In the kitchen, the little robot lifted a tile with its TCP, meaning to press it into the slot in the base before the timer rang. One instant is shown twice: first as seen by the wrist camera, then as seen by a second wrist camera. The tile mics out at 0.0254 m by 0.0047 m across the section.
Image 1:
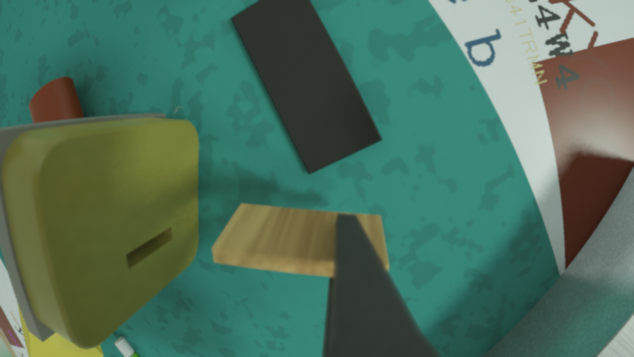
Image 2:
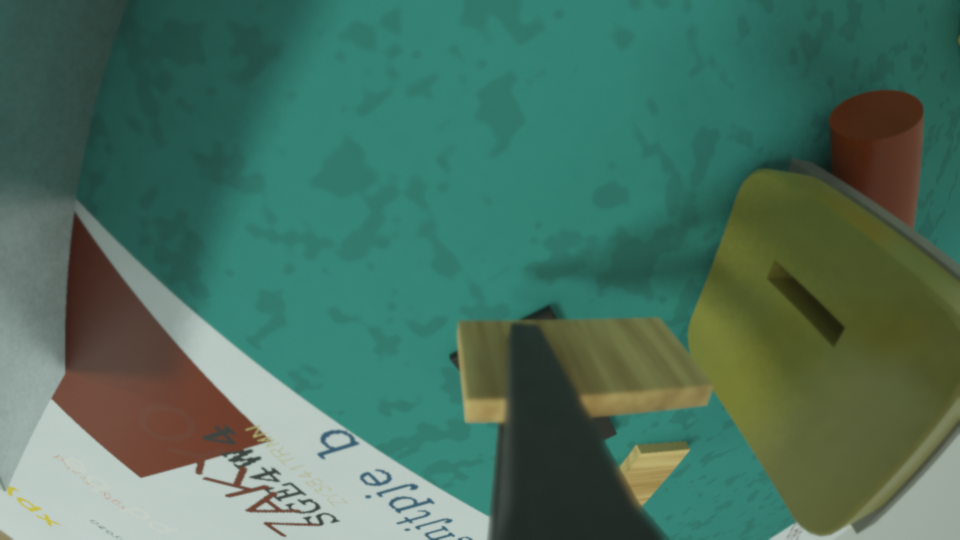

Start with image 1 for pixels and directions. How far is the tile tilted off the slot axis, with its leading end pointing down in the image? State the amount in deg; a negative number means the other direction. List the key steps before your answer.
Leading end at [228, 229]
30 mm back along its center line: [332, 240]
If it were straight, that would be at [331, 248]
The difference has a component of 8.5 px up in the image
At about 3.64 px/mm, that's 8.5 / 3.64 = 2.3 mm
Its rear end leans asin(2.3 / 30) = 4° that way, so its leading end points down in the image
Final answer: 4
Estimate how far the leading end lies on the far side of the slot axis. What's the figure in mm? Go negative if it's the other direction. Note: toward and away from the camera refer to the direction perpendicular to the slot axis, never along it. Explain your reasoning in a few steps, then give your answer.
Image 1: leading end at [228, 229], slot at [151, 246]
Image 2: leading end at [682, 357], slot at [803, 300]
Let g be the gap along the axis, d the offset away from image 1's camera, and s the offset downward in image 1
s ≈ -10.9 mm
In image 1 it looks 20.3 mm out along the axis: 0.82 g + 0.58 d + 0.03 s = 20.3
In image 2 it looks 9.9 mm across the axis (down is positive): -0.92 d - 0.38 s = 9.9
Solving: g = 29.6 mm, d = -6.3 mm
Final answer: -6.3
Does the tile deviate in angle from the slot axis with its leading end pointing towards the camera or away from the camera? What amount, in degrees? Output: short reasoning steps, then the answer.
If it were straight, the tile would be seen about 68° from end-on
It's seen about 71° from end-on
Its rear end leans 71 - 68 = 3° away from the camera, so its leading end points towards the camera
Final answer: towards, 3°
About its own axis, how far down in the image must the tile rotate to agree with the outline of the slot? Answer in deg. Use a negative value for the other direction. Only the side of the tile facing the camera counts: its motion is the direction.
-9
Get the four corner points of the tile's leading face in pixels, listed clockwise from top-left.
[240, 203], [241, 216], [213, 262], [211, 247]
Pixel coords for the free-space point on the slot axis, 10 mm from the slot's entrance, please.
[174, 253]
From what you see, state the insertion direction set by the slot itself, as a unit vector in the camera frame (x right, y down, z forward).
[-0.98, -0.13, 0.14]
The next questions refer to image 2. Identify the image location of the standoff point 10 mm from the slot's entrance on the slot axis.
[774, 303]
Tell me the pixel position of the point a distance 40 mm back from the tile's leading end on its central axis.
[484, 366]
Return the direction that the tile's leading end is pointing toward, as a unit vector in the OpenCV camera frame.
[0.99, 0.01, 0.10]
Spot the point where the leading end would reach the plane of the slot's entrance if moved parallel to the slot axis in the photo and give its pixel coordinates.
[781, 345]
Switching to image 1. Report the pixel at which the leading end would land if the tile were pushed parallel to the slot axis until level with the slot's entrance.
[148, 211]
